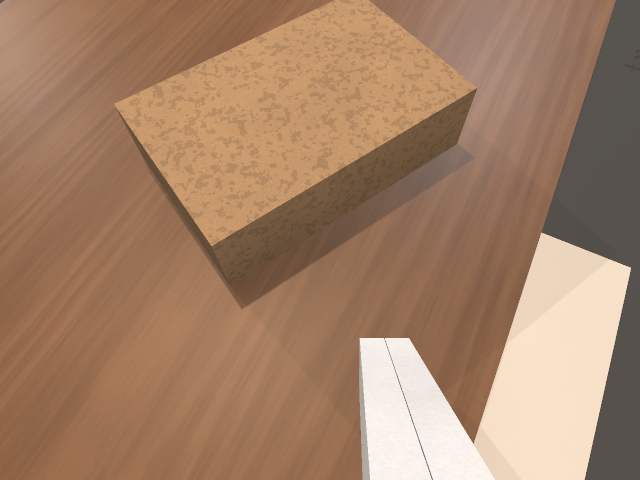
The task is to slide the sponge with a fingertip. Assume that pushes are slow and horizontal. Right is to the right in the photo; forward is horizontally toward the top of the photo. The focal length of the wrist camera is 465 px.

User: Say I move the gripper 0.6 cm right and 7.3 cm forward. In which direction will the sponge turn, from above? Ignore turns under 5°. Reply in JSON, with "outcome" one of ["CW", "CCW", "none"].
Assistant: {"outcome": "CCW"}
